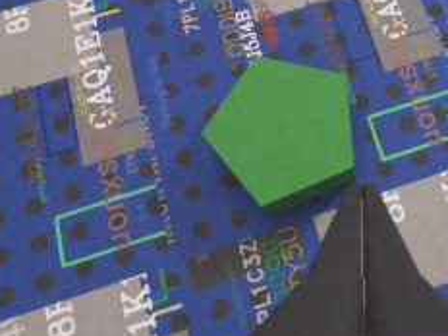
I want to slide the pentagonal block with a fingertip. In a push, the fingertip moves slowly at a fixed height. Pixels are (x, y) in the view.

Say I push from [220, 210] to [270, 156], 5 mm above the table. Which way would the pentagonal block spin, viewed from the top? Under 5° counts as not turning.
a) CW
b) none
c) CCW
b
